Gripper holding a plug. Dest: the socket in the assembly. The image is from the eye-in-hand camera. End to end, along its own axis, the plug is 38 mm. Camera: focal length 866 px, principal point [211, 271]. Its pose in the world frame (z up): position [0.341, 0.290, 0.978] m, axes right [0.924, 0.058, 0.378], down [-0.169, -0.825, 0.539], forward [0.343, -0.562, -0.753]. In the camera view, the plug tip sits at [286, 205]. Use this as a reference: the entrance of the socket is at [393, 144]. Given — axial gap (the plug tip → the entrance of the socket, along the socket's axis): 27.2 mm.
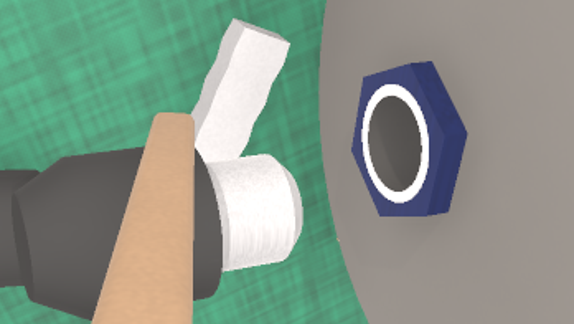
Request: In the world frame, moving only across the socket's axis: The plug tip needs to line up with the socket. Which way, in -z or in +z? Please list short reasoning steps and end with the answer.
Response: Move down in the image ≈ -6.9 mm, along [0.00, -0.85, 0.52]
Move away from the camera ≈ 12.5 mm, along [0.00, -0.52, -0.85]
z: -6.9 × 0.52 + 12.5 × -0.85 = -14.2 mm
So: -z

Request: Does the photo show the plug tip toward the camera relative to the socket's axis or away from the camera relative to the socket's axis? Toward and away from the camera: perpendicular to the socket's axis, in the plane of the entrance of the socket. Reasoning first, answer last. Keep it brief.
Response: Tip at [286, 205], socket at [393, 144]
Gap along the axis ≈ 27.2 mm
Pushed straight in, it lands at [444, 180]
Its miss has a component of 45.4 px toward the camera
Scale that way ≈ 3.64 px/mm
Offset = 45.4 / 3.64 = 12.5 mm
So: Toward

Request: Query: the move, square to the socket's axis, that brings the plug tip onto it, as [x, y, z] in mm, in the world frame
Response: [0.0, -0.6, -14.2]

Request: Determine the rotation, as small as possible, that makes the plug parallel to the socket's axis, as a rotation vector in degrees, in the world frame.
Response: [0, 1, -1]

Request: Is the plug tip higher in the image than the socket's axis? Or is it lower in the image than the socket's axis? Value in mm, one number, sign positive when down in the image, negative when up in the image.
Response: 6.9

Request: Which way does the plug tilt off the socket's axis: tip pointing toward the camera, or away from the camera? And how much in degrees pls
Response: 2° toward
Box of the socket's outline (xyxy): [368, 95, 422, 191]
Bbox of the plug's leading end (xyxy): [270, 168, 302, 242]
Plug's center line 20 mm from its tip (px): [152, 227]
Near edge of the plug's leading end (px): [301, 204]
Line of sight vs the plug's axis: 66°
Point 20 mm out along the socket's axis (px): [286, 159]
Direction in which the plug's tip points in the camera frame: [0.93, -0.17, 0.32]
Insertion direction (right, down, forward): [0.92, -0.17, 0.34]
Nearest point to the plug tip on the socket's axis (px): [245, 164]
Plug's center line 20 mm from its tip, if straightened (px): [153, 227]
